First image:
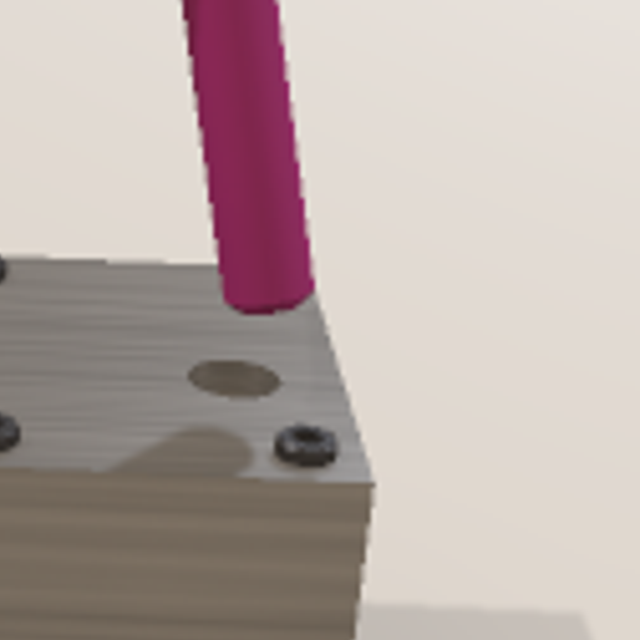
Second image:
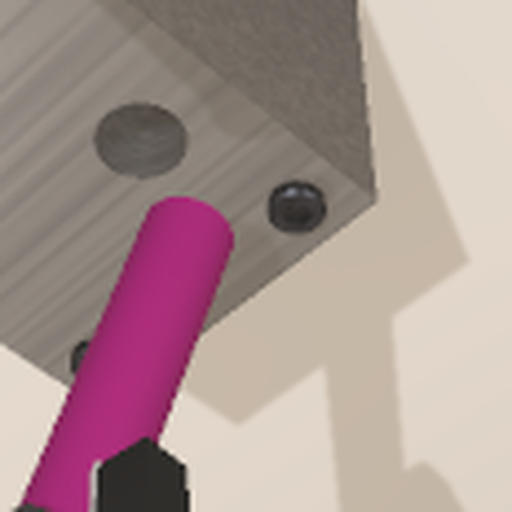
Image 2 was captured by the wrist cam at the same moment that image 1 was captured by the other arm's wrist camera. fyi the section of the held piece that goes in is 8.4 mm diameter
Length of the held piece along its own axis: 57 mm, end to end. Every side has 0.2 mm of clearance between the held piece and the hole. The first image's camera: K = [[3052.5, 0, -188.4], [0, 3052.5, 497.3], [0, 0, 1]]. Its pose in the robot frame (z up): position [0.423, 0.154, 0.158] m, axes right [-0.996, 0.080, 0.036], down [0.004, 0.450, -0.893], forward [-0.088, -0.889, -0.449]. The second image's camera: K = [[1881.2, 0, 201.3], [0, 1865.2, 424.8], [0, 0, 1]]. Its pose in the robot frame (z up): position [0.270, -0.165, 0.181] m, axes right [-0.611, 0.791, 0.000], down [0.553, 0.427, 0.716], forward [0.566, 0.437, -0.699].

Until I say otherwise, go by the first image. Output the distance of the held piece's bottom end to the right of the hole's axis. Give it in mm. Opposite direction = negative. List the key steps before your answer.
Tip at (270, 305), hole at (234, 379)
Gap along the axis ≈ 9.7 mm
Pushed straight in, it lands at (259, 401)
Its miss has a component of 27.8 px to the right
Scale that way ≈ 10.77 px/mm
Offset = 27.8 / 10.77 = 2.6 mm
So: +2.6
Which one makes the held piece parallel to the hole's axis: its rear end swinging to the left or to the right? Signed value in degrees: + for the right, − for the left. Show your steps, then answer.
Tip at (270, 305)
20 mm back along its center line: (241, 91)
If it were straight, that would be at (294, 98)
The difference has a component of 52.8 px to the left
At about 11.32 px/mm, that's 52.8 / 11.32 = 4.7 mm
Its rear end leans asin(4.7 / 20) = 14° that way, so its tip points to the right
So: +14
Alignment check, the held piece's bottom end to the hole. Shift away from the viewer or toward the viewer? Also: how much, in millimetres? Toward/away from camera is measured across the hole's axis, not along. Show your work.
The first image: tip at (270, 305), hole at (234, 379)
The second image: tip at (192, 224), hole at (140, 141)
Let g be the gap along the axis, d the offset away from the first image's camera, and s the offset to the right in the first image
s ≈ 2.6 mm
In the first image it looks 7.0 mm out along the axis: 0.91 g + 0.41 d = 7.0
In the second image it looks 7.2 mm out along the axis: 0.6 g - 0.6 d - 0.52 s = 7.2
Solving: g = 9.7 mm, d = -4.5 mm
So: away, 4.5 mm
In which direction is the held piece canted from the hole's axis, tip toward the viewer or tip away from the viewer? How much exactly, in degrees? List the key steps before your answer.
If it were straight, the held piece would be seen about 68° from end-on
It's seen about 75° from end-on
Its rear end leans 75 - 68 = 7° away from the viewer, so its tip points toward the viewer
So: toward, 7°
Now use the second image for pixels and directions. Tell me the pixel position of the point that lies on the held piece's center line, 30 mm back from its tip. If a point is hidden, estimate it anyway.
(93, 466)
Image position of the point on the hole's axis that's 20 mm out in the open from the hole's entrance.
(135, 282)
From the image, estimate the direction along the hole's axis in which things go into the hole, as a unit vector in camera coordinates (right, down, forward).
[0.00, -0.72, 0.70]
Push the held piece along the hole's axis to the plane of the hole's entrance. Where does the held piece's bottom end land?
(192, 158)
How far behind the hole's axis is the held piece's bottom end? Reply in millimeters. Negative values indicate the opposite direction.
+1.9
